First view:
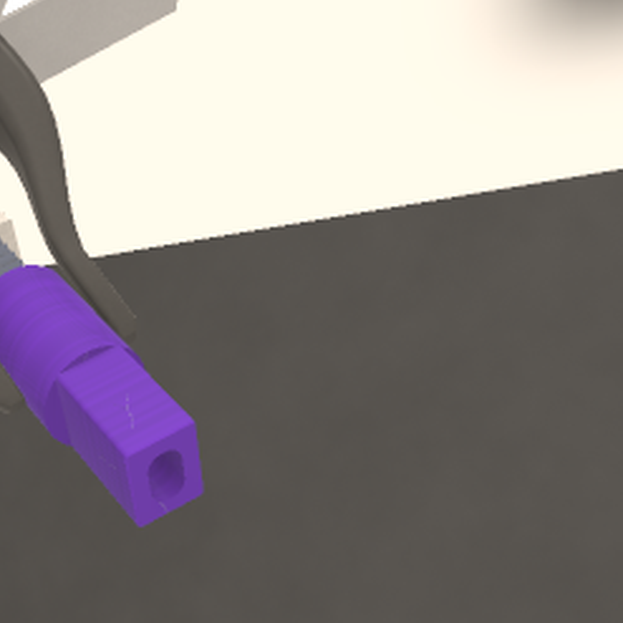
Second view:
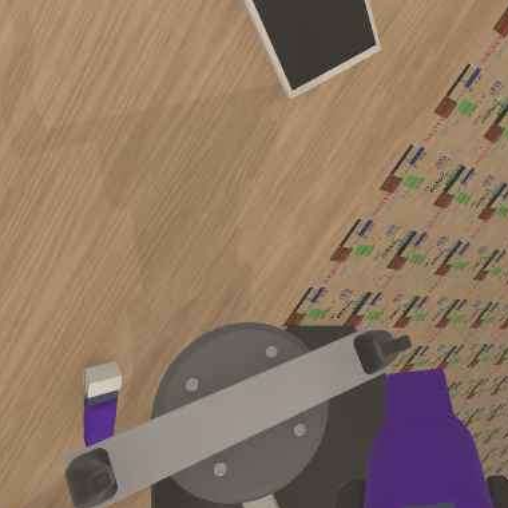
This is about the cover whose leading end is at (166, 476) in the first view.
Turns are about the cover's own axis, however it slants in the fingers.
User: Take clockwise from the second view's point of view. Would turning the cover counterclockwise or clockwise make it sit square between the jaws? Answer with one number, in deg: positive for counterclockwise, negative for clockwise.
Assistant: -5
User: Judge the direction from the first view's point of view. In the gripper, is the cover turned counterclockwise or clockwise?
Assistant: Clockwise
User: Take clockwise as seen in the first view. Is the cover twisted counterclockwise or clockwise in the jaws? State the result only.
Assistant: Clockwise
